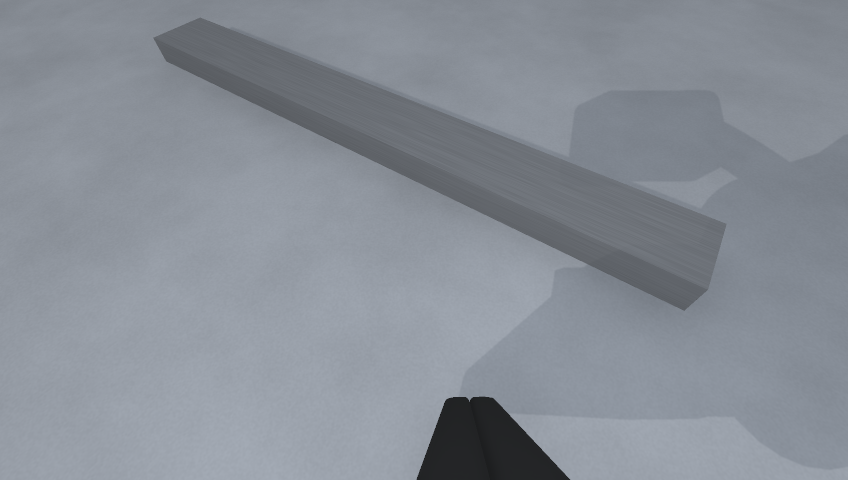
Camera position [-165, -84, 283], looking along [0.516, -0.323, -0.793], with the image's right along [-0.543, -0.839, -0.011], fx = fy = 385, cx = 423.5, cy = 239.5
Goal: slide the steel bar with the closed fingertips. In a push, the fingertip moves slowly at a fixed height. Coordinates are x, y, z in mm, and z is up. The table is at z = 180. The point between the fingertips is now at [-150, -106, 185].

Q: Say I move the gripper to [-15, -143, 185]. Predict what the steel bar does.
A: It slides along with almost no turn.
